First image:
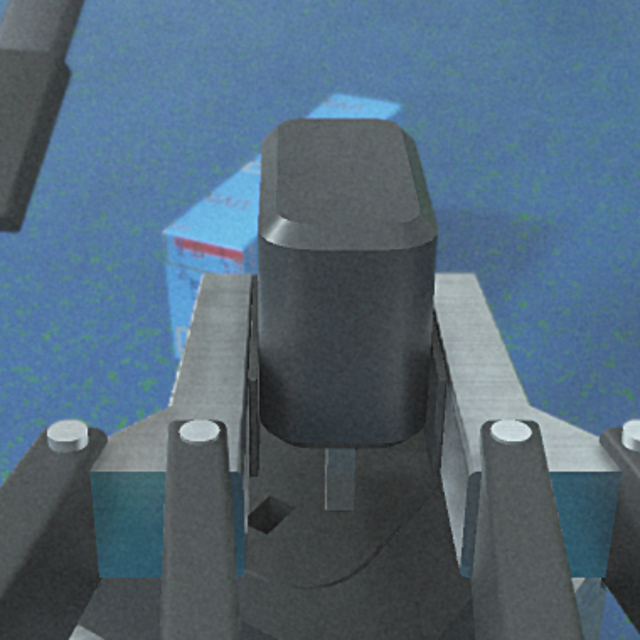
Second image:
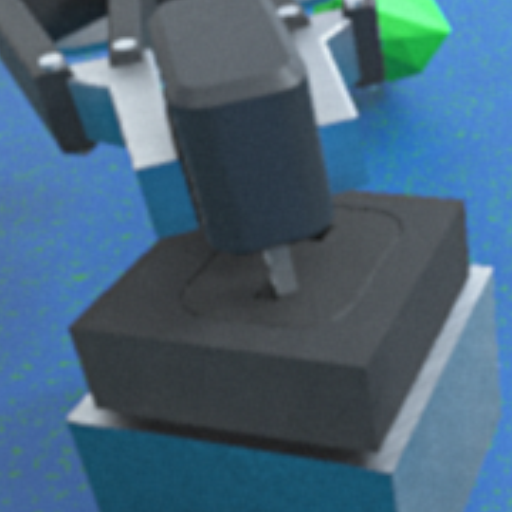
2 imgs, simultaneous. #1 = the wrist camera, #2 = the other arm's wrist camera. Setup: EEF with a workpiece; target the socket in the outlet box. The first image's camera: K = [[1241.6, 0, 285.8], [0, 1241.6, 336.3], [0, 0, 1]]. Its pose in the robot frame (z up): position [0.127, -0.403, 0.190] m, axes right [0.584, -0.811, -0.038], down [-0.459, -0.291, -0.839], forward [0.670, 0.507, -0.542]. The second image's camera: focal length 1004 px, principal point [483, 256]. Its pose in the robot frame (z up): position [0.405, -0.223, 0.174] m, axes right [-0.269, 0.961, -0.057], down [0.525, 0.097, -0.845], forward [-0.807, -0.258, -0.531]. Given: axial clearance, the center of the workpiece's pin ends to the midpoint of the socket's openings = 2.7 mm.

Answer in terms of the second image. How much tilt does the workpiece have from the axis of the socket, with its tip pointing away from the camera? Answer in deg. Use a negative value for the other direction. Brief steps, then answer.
If it were straight, the workpiece would be seen about 59° from end-on
It's seen about 55° from end-on
Its back end leans 59 - 55 = 4° toward the camera, so its tip points away from the camera
=> 4

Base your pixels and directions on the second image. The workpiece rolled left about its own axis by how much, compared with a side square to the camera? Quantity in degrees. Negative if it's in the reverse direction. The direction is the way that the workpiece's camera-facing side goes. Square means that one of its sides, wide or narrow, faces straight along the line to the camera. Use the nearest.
-3

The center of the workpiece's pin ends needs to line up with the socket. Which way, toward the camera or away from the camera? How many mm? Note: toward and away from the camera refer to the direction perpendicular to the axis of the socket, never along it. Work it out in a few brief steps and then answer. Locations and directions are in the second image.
The second image: tip at [274, 255], socket at [296, 259]
The first image: tip at [336, 458], socket at [310, 475]
Let g be the gap along the axis, d the offset away from the second image's camera, and s the offset to the right in the second image
s ≈ -4.1 mm
In the second image it looks 1.6 mm out along the axis: 0.86 g + 0.51 d + 0.01 s = 1.6
In the first image it looks 2.6 mm out along the axis: 0.77 g - 0.63 d + 0.06 s = 2.6
Solving: g = 2.7 mm, d = -1.3 mm
=> Away, 1.3 mm

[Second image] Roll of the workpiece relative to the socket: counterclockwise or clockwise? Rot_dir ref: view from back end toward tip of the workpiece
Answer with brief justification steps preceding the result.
Across its tip, its midline runs from [264, 257] to [284, 252]
Matched to the socket, that would run from [265, 254] to [283, 256]
So it's rolled about 36° counterclockwise
=> Counterclockwise

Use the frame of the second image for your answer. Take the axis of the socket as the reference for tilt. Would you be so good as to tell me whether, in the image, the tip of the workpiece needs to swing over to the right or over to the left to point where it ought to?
It needs to swing 2° over to the left.

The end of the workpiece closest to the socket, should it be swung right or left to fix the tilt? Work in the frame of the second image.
It should be swung left.
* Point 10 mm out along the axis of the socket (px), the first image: [308, 424]
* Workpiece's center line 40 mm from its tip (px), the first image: [342, 222]
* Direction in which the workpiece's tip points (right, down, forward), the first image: [0.00, 0.88, 0.48]
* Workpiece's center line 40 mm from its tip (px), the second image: [231, 76]
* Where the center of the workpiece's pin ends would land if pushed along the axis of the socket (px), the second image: [276, 266]
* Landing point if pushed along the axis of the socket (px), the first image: [336, 471]

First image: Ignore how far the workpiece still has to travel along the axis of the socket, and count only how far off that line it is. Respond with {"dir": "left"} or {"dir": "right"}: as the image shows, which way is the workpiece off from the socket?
{"dir": "right"}
